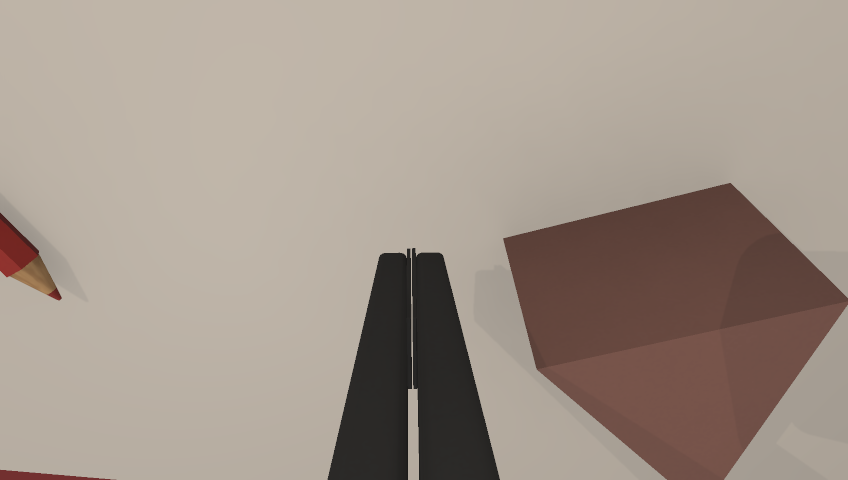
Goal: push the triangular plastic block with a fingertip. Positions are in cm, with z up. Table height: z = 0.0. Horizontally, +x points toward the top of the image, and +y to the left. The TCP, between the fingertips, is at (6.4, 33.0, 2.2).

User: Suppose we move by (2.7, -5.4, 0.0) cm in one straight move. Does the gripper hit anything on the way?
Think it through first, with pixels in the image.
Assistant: Path of the gripper's tip: (411, 281) to (742, 142)
Height above the table: 2.2 cm to 2.2 cm
Nothing is in the way.
Answer: No.

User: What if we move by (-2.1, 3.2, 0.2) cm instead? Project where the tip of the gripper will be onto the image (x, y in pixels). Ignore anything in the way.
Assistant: (247, 380)

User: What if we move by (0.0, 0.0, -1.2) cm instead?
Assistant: (411, 246)
